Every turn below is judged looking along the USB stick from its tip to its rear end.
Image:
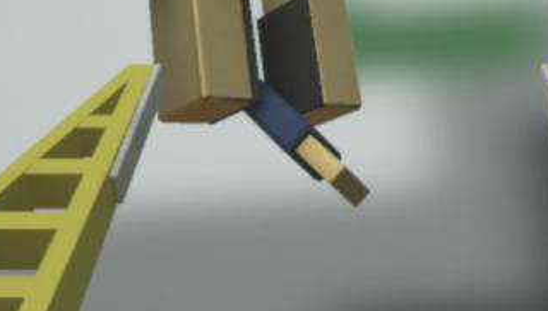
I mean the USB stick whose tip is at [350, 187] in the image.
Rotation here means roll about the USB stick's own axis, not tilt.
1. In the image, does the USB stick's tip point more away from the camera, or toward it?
toward

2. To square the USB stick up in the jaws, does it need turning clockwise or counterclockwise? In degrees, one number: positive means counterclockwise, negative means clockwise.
31
